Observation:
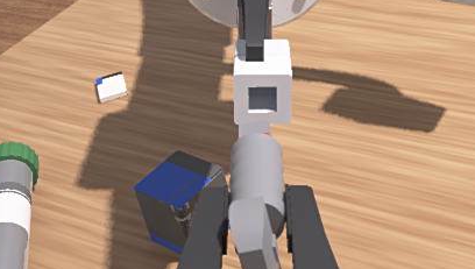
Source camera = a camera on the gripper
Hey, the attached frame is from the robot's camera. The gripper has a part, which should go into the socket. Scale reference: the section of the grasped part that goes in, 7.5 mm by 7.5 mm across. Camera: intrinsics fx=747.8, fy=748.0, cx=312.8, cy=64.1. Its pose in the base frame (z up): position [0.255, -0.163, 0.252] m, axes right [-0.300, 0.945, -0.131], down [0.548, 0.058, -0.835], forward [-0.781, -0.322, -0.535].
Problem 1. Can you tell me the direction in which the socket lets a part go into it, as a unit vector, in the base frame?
[-0.92, -0.38, -0.09]
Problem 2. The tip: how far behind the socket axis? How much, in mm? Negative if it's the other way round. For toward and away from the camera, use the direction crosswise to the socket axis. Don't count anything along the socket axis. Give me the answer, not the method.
-0.5
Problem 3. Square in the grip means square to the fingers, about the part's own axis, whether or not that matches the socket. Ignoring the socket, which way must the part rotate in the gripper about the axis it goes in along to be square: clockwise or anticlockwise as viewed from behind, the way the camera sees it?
clockwise
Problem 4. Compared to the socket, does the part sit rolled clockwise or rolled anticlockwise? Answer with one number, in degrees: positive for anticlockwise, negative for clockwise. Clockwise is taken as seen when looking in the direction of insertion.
11.5
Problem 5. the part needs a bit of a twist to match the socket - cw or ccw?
cw
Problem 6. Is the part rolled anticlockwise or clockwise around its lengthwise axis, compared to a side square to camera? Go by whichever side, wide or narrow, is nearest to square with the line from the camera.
Anticlockwise
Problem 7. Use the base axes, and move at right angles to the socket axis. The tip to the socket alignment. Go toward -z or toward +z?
-z
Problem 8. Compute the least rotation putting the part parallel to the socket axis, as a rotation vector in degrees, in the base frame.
[0, 0, 0]
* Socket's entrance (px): [262, 99]
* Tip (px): [256, 133]
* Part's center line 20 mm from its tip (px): [256, 179]
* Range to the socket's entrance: 20.9 cm
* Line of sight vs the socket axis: 29.7°
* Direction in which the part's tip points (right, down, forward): [-0.07, -0.45, 0.89]
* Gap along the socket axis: 18.3 mm
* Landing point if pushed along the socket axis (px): [256, 98]
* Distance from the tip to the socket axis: 1.9 mm
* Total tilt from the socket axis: 0.0°
